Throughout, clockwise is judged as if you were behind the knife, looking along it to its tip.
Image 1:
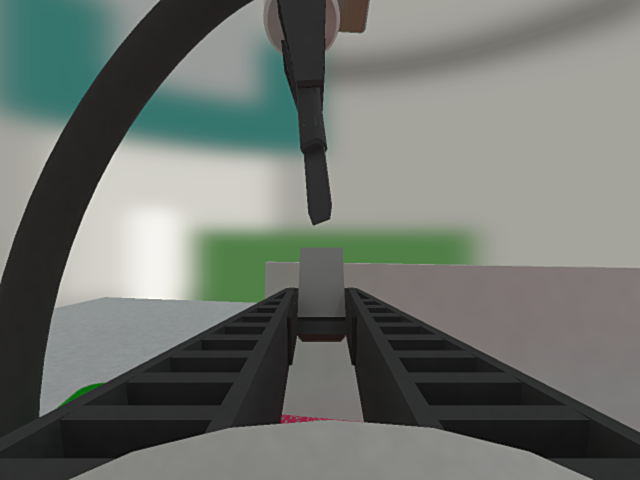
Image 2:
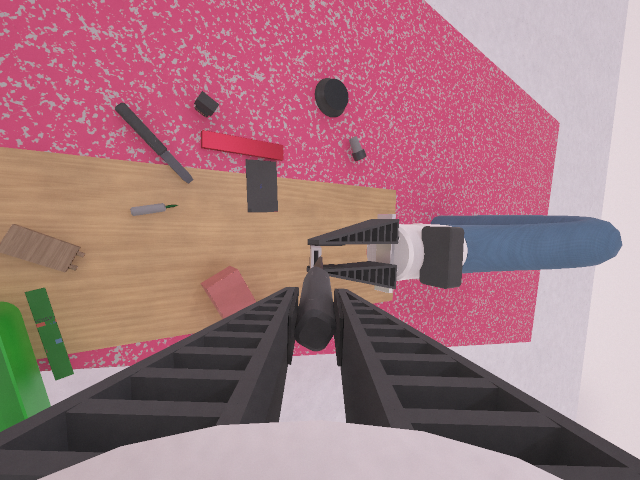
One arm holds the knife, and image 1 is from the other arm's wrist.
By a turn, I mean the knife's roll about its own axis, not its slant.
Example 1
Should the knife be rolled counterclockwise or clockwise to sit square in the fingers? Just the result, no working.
Counterclockwise
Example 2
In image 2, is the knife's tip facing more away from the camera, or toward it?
Away
